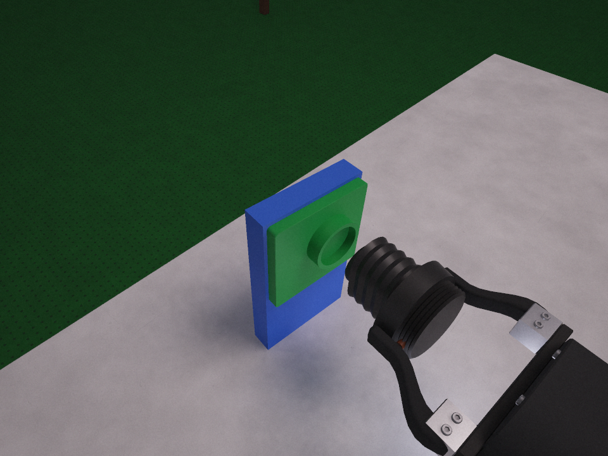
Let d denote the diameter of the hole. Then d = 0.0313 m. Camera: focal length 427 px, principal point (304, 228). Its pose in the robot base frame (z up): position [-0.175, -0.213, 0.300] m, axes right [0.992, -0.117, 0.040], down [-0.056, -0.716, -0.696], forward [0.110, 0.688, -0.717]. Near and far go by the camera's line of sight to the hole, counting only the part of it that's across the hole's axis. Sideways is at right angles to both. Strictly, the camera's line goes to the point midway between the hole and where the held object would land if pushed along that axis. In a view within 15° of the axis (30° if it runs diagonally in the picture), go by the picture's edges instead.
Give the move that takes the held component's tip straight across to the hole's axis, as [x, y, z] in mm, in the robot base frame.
[0.0, 0.0, -2.2]

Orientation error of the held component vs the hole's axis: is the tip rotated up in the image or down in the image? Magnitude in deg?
0°

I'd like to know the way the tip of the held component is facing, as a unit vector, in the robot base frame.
[-0.54, 0.84, -0.04]

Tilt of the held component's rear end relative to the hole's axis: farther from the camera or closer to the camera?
closer

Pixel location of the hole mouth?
(338, 246)

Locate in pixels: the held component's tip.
(359, 261)

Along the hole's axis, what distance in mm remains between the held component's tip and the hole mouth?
18.9 mm

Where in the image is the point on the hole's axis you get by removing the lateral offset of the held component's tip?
(359, 263)

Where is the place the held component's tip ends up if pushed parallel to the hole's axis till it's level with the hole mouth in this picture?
(339, 244)

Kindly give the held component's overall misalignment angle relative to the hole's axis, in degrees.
3
